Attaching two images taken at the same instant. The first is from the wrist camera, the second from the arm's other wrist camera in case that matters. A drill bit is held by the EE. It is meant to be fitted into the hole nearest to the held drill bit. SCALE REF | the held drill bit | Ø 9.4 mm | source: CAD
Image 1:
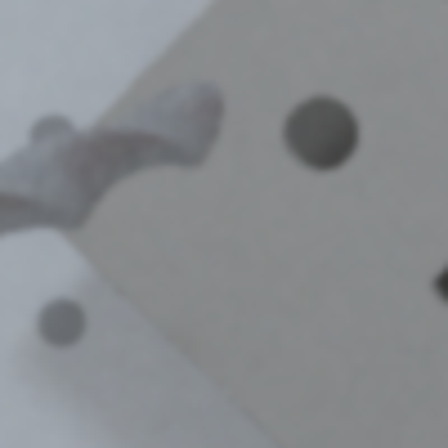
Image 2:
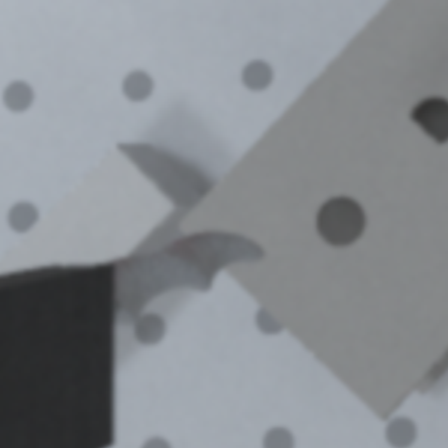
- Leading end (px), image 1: (203, 120)
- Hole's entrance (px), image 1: (321, 134)
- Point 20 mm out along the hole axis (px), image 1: (262, 147)
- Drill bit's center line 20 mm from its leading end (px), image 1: (108, 162)
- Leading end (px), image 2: (236, 248)
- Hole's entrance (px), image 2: (340, 221)
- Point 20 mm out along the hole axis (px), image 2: (293, 229)
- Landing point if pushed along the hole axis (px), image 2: (320, 233)
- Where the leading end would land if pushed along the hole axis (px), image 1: (303, 102)
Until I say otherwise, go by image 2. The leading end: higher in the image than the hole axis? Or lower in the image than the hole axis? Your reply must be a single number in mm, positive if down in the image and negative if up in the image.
1.7
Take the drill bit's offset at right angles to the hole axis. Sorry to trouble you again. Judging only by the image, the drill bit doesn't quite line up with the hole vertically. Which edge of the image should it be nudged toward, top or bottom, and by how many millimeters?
Top, 1.7 mm
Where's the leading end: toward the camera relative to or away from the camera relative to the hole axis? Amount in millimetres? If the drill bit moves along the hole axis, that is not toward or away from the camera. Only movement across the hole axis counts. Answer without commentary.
4.5 mm away
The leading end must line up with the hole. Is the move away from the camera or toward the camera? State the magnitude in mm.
4.5 mm toward
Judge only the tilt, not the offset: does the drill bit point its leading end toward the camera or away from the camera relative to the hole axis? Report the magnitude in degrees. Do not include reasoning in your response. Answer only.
8 degrees away
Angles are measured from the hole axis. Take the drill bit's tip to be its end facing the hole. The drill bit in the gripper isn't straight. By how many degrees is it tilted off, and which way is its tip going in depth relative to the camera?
8°, tip away from the camera
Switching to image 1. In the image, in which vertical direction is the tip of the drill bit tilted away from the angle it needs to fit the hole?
Up
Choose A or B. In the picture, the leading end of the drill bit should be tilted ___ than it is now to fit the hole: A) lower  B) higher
A
